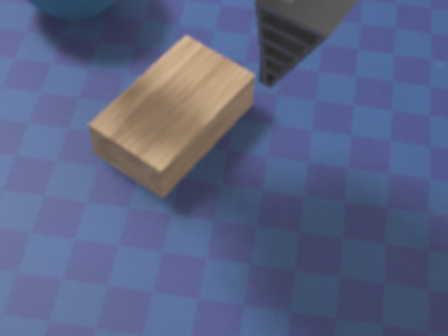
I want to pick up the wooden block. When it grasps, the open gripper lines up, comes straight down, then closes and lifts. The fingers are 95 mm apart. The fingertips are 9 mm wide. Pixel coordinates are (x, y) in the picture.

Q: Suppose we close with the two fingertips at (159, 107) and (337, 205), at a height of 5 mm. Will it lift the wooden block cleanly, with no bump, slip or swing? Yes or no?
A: No
